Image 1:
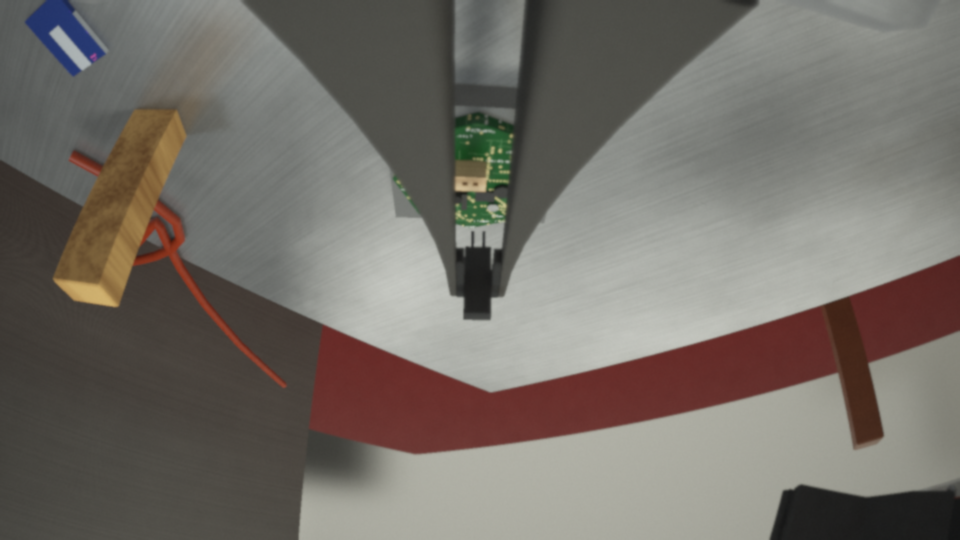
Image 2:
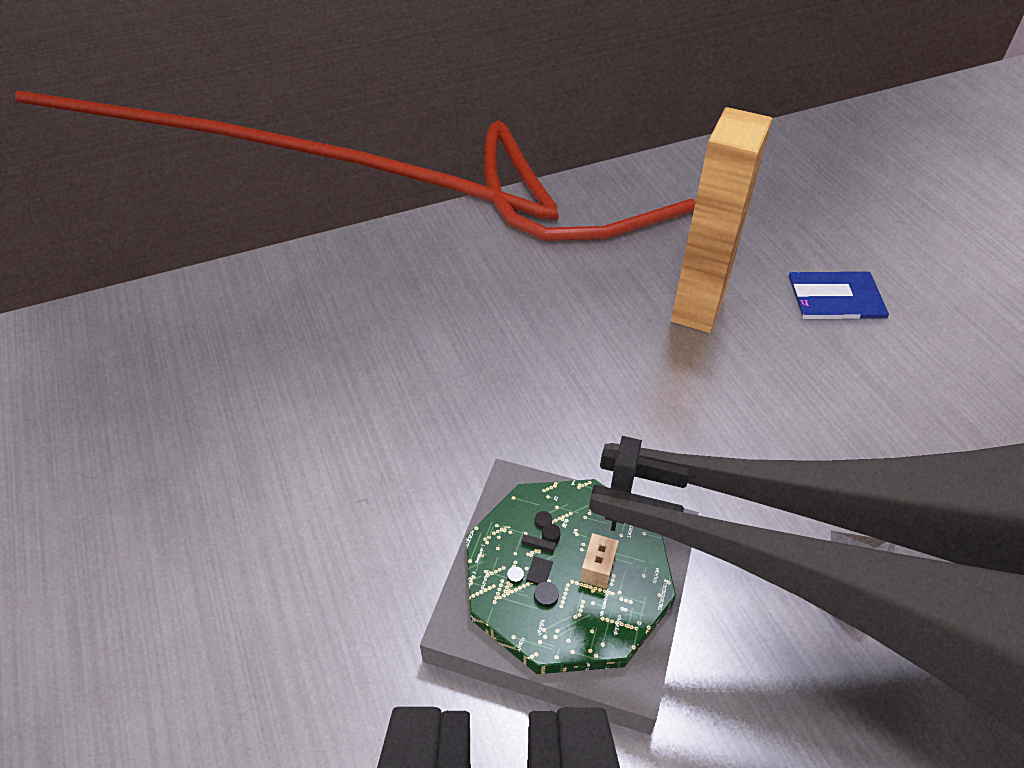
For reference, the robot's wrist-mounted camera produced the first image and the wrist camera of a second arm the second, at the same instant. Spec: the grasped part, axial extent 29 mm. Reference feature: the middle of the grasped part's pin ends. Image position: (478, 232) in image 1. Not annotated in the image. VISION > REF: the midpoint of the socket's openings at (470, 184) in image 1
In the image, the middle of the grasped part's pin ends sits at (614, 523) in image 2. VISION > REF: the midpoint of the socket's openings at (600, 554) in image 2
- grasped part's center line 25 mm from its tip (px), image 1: (477, 303)
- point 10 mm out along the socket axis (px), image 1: (469, 207)
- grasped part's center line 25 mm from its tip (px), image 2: (626, 463)
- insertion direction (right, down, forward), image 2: [0.00, 0.65, 0.76]
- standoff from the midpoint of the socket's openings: 21.2 mm
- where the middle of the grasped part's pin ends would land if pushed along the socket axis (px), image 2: (606, 565)
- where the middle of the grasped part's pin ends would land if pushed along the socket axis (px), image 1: (479, 180)
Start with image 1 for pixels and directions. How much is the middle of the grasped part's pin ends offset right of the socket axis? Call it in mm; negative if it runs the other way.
3.0
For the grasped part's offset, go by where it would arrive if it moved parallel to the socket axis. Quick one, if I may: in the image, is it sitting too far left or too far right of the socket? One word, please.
right
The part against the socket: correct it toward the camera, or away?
away
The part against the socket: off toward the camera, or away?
toward the camera
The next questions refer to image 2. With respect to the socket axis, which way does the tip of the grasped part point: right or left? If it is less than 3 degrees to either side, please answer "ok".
ok
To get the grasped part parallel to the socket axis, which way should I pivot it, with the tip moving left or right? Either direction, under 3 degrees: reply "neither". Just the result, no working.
neither
